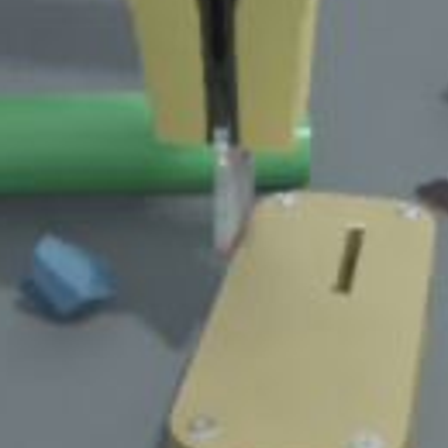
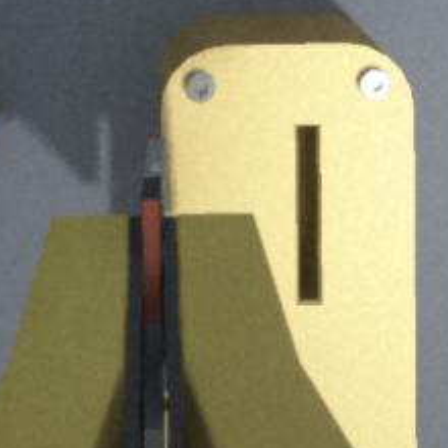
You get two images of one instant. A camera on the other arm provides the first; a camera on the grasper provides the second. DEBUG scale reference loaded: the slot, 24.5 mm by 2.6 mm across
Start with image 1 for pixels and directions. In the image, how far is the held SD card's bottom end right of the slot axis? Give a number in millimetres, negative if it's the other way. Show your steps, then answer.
Leading end at [235, 225], slot at [349, 256]
Gap along the axis ≈ 4.1 mm
Pushed straight in, it lands at [235, 245]
Its miss has a component of 113.9 px left
Scale that way ≈ 5.54 px/mm
Offset = 113.9 / 5.54 = 20.6 mm
So: -20.6

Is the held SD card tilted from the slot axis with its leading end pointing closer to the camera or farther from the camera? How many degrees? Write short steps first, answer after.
Leading end at [235, 225]
10 mm back along its center line: [235, 173]
If it were straight, that would be at [235, 175]
The difference has a component of 2.5 px farther from the camera
At about 2.54 px/mm, that's 2.5 / 2.54 = 1.0 mm
Its tail end leans asin(1.0 / 10) = 6° that way, so its leading end points closer to the camera
So: closer, 6°

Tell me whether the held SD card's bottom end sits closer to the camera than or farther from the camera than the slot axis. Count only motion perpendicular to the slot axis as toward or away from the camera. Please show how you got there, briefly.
Image 1: leading end at [235, 225], slot at [349, 256]
Image 2: leading end at [158, 227], slot at [308, 215]
Let g be the gap along the axis, d the offset away from image 1's camera, and s the offset to the right in image 1
s ≈ -20.6 mm
In image 1 it looks 4.7 mm out along the axis: 0.87 g + 0.5 d + 0.02 s = 4.7
In image 2 it looks -5.2 mm out along the axis: 0.37 g - 0.91 d + 0.18 s = -5.2
Solving: g = 4.0 mm, d = 3.3 mm
So: farther

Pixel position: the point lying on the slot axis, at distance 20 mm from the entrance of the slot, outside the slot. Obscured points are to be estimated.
[354, 156]

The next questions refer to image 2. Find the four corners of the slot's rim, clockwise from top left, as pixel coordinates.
[298, 127], [317, 127], [319, 301], [300, 302]

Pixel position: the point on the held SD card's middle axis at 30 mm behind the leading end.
[152, 306]

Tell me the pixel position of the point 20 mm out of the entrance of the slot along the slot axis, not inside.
[331, 276]

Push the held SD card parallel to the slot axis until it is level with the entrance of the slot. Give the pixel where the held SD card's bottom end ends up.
[158, 216]

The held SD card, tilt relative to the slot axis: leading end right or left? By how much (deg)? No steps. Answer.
0°
